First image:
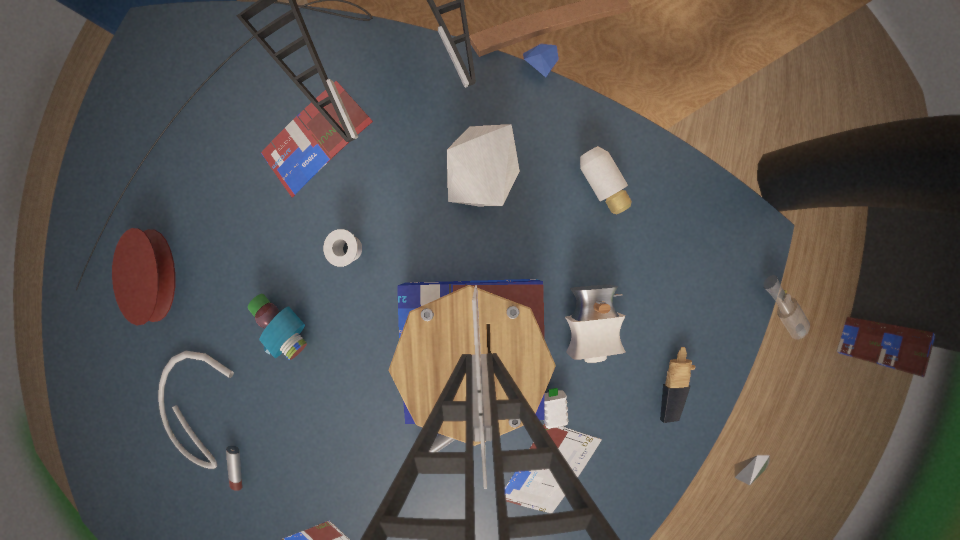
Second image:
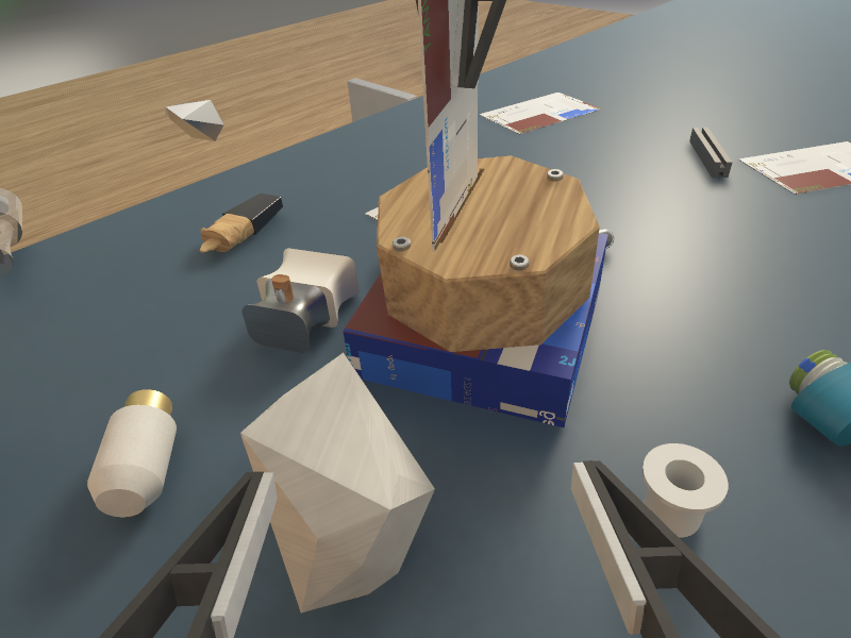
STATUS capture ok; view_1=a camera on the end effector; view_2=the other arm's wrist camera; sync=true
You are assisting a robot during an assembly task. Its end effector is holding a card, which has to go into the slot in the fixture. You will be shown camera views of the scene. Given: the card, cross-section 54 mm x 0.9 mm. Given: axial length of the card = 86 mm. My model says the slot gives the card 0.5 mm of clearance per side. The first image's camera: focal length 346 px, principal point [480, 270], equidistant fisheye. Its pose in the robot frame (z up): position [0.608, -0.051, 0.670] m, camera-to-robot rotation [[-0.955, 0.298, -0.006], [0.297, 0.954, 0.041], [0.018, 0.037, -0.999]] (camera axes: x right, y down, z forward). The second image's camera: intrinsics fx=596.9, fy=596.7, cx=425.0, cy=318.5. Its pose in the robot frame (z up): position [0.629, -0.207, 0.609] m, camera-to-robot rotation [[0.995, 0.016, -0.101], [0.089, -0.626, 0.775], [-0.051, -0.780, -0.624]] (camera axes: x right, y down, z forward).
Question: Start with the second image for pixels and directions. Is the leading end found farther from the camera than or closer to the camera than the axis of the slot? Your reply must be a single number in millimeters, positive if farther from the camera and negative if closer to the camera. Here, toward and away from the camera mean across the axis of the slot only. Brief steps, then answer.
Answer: The second image: leading end at [456, 211], slot at [462, 202]
The first image: leading end at [479, 339], slot at [489, 374]
Let g be the gap along the axis, d the offset away from the second image's camera, and s the offset to the right in the second image
s ≈ -2.2 mm
In the second image it looks -2.9 mm out along the axis: 0.85 g + 0.53 d = -2.9
In the first image it looks -18.2 mm out along the axis: 0.26 g + 0.95 d + 0.2 s = -18.2
Solving: g = 9.9 mm, d = -21.4 mm
Answer: -21.4

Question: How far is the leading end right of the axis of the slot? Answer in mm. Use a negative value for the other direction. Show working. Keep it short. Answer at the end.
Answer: Leading end at [456, 211], slot at [462, 202]
Gap along the axis ≈ 10.2 mm
Pushed straight in, it lands at [458, 234]
Its miss has a component of 5.6 px left
Scale that way ≈ 2.56 px/mm
Offset = 5.6 / 2.56 = 2.2 mm
Answer: -2.2

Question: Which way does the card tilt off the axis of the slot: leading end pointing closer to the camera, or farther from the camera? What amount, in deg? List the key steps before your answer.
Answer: If it were straight, the card would be seen about 57° from end-on
It's seen about 59° from end-on
Its rear end leans 59 - 57 = 2° farther from the camera, so its leading end points closer to the camera
Answer: Closer, 2°

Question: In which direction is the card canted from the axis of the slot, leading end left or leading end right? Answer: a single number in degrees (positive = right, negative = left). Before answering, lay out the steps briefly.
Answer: Leading end at [456, 211]
50 mm back along its center line: [453, 71]
If it were straight, that would be at [449, 74]
The difference has a component of 4.0 px right
At about 3.22 px/mm, that's 4.0 / 3.22 = 1.2 mm
Its rear end leans asin(1.2 / 50) = 1° that way, so its leading end points left
Answer: -1

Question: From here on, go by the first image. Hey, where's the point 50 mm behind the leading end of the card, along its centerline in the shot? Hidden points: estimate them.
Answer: [479, 366]

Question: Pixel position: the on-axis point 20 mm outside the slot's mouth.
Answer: [491, 385]

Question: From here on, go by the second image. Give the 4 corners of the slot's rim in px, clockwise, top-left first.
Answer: [479, 169], [483, 170], [442, 241], [437, 240]

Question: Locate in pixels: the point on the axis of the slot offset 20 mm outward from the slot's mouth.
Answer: [460, 157]

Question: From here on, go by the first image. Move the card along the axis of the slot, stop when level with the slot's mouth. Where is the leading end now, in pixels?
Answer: [478, 336]

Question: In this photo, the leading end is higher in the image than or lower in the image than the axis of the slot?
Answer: Higher
